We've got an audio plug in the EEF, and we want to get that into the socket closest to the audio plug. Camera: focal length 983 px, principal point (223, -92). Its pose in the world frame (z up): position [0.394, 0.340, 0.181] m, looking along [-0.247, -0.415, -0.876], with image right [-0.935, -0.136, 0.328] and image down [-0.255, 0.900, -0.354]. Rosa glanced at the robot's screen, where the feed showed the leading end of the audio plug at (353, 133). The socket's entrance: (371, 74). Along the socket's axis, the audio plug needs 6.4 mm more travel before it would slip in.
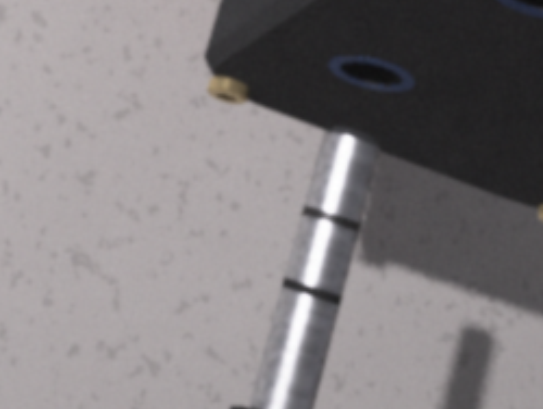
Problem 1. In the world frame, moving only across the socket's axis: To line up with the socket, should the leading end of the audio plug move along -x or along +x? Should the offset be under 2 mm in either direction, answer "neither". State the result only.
neither
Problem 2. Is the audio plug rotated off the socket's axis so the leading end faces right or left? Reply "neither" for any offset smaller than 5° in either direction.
neither
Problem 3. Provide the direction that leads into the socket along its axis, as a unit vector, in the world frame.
[-0.14, -0.99, 0.00]
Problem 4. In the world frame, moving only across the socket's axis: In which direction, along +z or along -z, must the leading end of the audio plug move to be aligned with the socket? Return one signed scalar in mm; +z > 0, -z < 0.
+2.0
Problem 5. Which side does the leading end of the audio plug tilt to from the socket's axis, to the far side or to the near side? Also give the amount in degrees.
8° to the near side
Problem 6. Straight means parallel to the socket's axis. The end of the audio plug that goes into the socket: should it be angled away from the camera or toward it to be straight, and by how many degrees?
Away from the camera, 8°
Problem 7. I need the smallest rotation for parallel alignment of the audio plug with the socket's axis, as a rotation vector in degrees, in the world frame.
[8, -1, -1]
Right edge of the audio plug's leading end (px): (373, 138)
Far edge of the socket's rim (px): (369, 84)
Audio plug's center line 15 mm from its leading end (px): (317, 271)
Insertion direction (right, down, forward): [0.26, -0.86, 0.44]
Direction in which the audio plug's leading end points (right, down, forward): [0.30, -0.90, 0.31]
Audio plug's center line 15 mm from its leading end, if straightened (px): (324, 272)
